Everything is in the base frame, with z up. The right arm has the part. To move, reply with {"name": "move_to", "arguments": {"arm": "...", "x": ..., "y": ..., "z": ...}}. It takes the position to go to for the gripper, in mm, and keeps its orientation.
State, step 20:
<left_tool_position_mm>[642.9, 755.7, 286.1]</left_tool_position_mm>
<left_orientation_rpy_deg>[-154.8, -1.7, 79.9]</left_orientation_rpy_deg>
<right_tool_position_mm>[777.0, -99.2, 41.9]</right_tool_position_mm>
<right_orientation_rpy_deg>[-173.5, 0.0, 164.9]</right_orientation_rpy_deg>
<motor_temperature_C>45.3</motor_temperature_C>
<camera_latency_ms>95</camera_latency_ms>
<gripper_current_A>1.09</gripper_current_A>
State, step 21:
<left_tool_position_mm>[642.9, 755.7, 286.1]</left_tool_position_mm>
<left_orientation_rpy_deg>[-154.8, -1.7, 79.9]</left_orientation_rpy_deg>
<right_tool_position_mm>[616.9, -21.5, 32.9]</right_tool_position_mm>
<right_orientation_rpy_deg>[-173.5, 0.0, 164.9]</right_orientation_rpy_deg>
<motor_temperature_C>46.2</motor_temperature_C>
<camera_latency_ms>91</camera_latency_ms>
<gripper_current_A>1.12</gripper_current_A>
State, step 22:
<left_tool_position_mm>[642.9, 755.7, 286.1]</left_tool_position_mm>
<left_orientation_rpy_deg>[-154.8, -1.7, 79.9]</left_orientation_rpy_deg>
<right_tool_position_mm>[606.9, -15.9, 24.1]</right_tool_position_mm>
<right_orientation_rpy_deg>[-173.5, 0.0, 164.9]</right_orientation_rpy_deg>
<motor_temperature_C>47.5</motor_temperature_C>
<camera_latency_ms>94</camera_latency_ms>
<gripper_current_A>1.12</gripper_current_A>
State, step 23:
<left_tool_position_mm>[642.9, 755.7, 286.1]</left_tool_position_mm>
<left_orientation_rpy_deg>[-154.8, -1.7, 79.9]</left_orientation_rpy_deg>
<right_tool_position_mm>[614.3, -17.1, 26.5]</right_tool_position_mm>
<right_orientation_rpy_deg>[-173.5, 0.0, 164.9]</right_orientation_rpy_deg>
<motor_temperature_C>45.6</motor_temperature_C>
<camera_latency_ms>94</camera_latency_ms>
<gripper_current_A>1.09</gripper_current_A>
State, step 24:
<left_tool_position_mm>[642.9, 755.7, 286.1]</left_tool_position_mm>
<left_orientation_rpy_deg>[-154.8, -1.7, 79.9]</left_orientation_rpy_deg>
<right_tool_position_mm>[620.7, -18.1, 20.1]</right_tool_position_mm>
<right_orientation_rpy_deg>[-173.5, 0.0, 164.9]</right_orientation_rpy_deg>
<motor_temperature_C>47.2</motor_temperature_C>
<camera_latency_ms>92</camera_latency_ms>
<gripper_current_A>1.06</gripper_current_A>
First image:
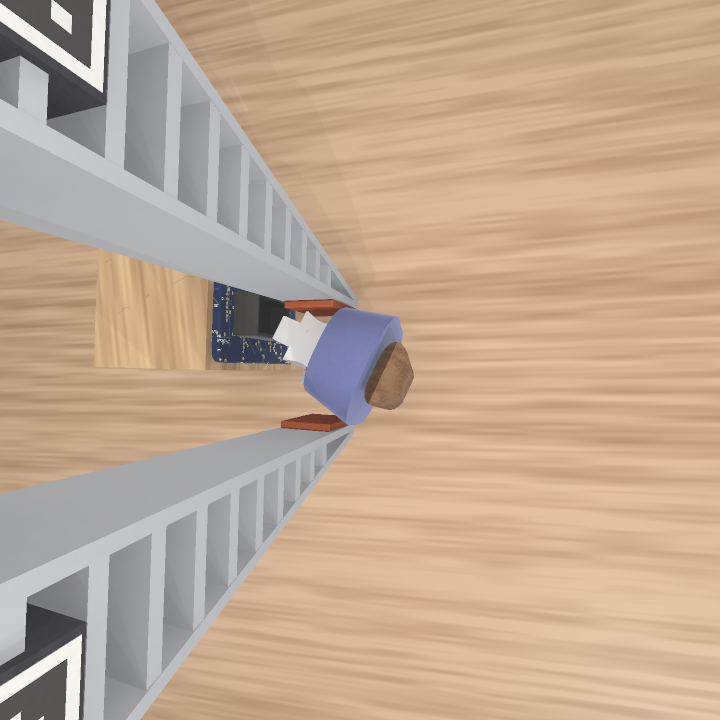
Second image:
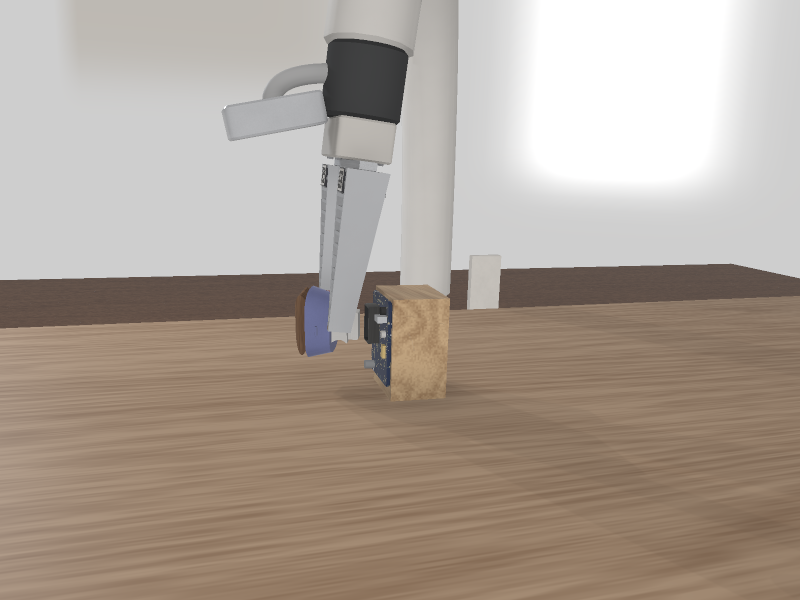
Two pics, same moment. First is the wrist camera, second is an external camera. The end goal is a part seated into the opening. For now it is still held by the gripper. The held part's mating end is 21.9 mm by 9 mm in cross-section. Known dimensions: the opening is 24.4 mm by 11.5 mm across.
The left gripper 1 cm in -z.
{"name": "move_to", "arguments": {"arm": "left", "x": 642.9, "y": 755.7, "z": 276.1}}
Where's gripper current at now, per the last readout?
1.06 A
